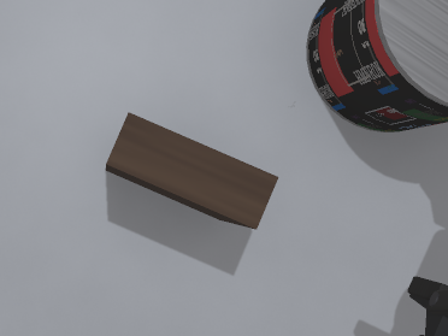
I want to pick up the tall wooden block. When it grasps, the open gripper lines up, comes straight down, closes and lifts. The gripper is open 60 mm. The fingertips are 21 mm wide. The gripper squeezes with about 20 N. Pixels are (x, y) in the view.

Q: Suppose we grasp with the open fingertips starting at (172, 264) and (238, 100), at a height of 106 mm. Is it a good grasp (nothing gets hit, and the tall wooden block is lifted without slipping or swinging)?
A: No.
